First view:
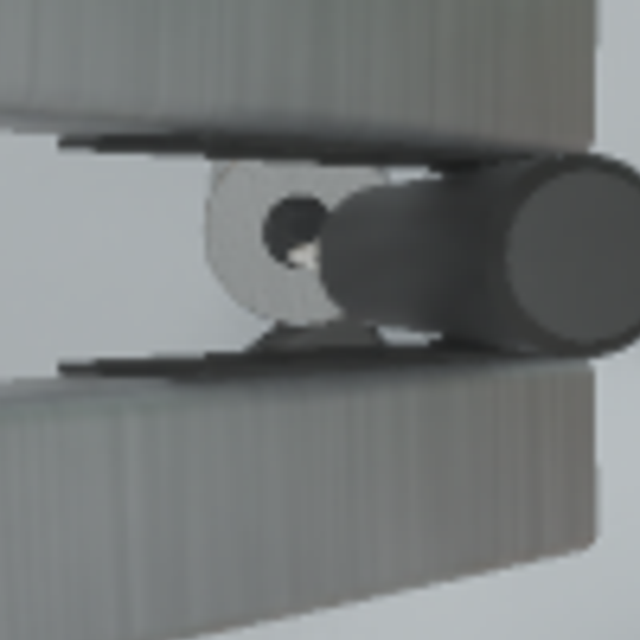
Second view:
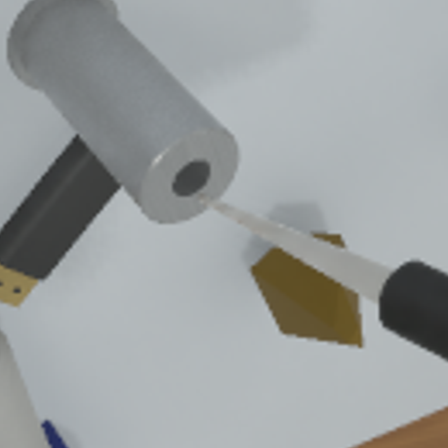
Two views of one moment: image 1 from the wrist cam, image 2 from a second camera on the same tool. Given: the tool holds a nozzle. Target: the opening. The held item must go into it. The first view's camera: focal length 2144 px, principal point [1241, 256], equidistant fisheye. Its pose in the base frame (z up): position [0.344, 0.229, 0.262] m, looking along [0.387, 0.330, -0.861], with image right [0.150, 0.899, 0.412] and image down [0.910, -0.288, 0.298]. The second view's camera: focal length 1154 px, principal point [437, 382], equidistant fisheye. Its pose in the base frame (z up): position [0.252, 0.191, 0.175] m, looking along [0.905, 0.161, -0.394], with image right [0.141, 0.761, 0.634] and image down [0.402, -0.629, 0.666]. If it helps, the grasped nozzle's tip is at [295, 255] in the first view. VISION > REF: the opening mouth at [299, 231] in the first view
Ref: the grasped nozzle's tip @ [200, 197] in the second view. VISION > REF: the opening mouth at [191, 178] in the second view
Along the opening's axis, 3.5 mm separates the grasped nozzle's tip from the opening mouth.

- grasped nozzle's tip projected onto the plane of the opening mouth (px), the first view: [295, 245]

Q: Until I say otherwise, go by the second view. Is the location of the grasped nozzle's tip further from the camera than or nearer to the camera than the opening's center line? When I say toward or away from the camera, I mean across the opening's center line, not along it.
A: further

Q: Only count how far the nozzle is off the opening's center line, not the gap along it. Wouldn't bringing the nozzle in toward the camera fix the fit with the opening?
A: Yes

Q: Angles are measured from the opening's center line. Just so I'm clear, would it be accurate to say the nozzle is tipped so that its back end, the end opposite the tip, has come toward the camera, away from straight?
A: Yes

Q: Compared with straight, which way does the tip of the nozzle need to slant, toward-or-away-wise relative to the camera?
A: Toward the camera
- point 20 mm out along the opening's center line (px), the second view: [256, 249]
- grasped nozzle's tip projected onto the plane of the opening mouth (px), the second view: [189, 185]
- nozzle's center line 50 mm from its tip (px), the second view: [413, 300]
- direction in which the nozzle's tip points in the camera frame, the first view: [-0.55, 0.00, 0.83]

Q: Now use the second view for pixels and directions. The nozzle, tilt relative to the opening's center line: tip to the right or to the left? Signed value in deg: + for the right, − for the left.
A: -14.5

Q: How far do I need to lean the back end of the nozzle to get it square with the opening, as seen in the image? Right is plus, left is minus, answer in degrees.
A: -14.5°
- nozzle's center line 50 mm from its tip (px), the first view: [386, 255]
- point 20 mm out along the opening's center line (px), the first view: [301, 294]

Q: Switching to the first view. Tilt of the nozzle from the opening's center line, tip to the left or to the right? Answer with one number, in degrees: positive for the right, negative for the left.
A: -8.3
